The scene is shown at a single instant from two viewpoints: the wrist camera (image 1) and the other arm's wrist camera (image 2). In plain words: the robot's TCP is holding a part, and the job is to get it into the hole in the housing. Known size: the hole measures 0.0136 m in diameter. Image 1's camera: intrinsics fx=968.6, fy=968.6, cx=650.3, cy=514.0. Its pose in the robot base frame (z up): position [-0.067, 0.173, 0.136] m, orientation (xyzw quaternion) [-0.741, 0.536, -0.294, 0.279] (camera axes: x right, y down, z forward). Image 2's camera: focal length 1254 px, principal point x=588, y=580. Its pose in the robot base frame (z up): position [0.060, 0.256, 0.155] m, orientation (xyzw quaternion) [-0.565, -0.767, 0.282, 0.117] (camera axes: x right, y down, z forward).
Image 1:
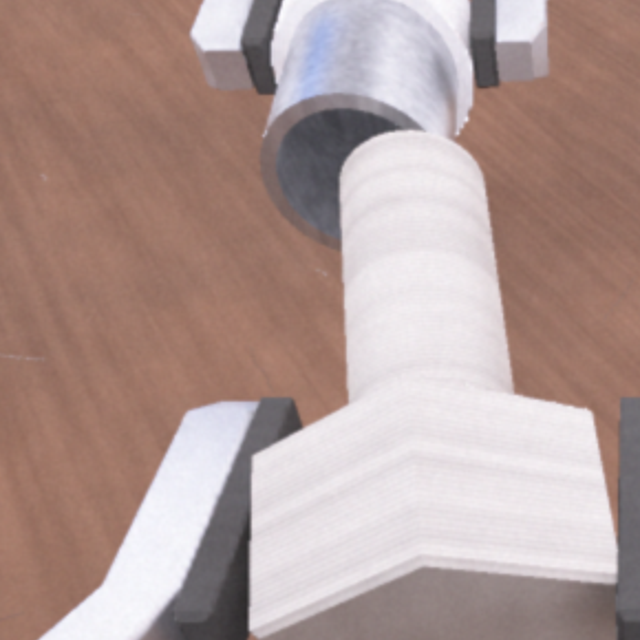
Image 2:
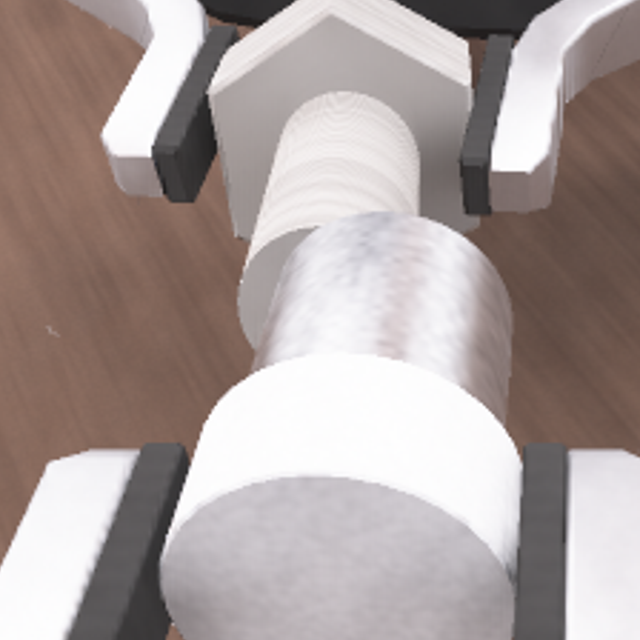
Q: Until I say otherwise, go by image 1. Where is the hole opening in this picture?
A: x=358, y=180

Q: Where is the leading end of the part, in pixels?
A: x=413, y=189

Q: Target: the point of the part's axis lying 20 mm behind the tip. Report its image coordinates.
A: x=430, y=370

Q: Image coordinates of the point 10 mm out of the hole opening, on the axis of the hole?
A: x=345, y=252

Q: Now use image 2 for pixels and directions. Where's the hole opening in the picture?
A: x=395, y=317

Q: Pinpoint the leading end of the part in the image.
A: x=328, y=311

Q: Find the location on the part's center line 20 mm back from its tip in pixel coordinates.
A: x=343, y=204

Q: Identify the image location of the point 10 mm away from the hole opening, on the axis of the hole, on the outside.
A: x=409, y=240

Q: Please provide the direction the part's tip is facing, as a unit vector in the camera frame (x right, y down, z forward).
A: [0.10, 0.61, -0.79]

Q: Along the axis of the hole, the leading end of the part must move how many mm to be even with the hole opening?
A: 1.2 mm

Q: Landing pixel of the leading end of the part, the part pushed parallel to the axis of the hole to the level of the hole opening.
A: x=325, y=321

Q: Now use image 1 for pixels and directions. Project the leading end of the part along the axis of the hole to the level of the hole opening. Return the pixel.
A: x=414, y=181

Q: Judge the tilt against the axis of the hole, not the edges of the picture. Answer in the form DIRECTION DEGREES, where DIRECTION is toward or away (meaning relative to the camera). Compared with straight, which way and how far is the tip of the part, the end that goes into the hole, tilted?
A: toward 6.1

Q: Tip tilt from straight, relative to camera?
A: 6.1° toward the camera.

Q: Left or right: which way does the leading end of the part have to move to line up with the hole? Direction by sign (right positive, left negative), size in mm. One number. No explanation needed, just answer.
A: -4.7

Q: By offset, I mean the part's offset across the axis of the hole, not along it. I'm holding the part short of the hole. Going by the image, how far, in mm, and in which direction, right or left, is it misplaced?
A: 4.7 mm, right

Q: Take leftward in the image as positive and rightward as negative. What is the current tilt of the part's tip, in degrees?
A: 8.0°

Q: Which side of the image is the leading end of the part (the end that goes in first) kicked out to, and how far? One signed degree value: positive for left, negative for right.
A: 8.0°
